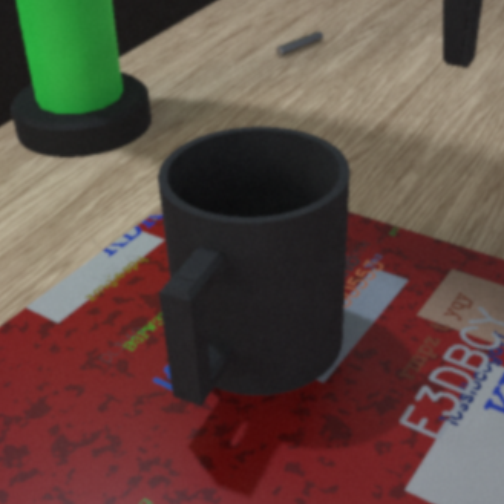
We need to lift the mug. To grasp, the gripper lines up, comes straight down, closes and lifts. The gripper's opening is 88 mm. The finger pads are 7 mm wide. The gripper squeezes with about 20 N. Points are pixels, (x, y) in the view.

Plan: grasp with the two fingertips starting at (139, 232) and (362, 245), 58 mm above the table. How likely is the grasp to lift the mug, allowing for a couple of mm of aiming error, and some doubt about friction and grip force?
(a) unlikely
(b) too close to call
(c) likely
c
